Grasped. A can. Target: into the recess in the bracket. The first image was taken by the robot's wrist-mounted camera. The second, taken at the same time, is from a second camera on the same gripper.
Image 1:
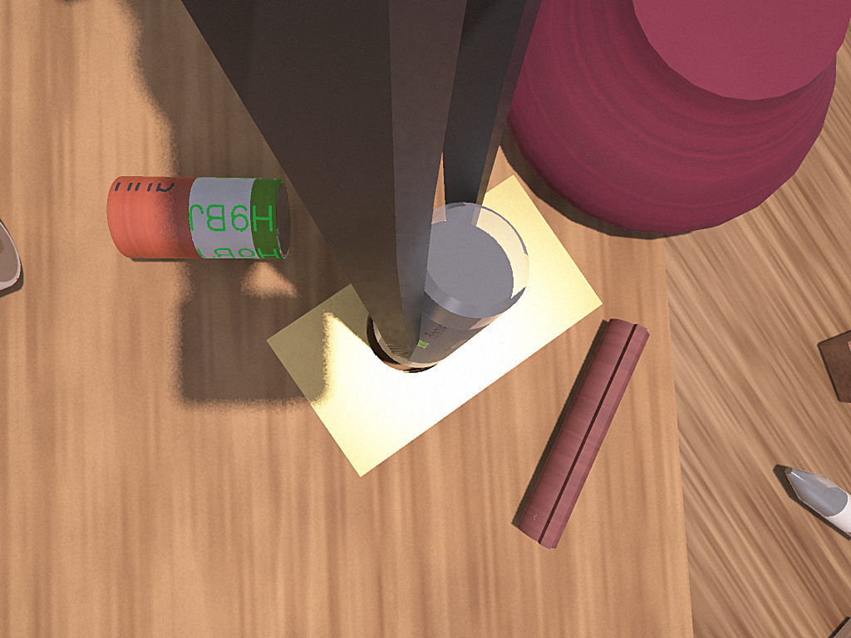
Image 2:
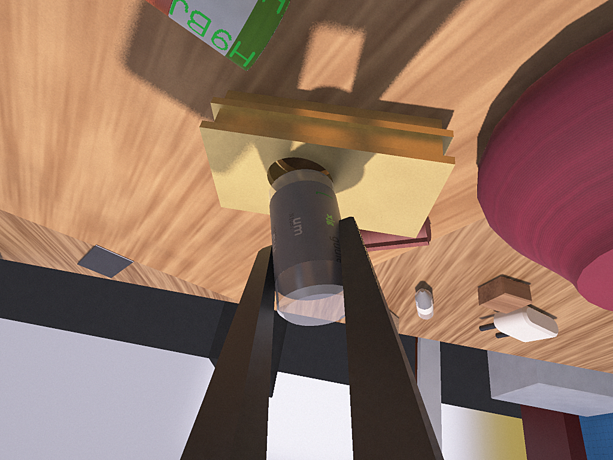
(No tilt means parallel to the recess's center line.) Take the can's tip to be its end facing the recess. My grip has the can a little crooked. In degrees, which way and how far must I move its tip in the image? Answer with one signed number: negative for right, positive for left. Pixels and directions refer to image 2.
-15°
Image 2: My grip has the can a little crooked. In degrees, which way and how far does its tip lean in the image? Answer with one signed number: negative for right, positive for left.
15°
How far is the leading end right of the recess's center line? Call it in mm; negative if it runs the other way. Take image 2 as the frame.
1
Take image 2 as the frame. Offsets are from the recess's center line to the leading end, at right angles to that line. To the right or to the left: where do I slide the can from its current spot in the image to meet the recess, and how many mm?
To the left, 1 mm
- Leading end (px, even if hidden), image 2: (301, 190)
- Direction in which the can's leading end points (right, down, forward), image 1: [-0.25, 0.29, 0.92]
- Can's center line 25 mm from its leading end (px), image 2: (308, 239)
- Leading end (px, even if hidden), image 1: (415, 326)
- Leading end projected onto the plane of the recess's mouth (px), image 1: (414, 326)
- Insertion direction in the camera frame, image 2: [0.17, -0.83, 0.53]
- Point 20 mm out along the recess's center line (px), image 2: (290, 220)
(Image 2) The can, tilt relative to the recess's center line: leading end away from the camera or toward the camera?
Away
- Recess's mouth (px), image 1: (410, 328)
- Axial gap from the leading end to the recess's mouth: 4 mm
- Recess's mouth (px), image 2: (299, 181)
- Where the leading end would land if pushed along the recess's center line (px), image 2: (303, 181)
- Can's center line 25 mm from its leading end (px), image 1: (438, 299)
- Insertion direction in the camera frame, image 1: [-0.08, 0.06, 0.99]
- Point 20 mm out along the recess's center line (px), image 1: (415, 325)
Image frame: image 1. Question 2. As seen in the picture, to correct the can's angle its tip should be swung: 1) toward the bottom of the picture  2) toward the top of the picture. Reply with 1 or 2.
2
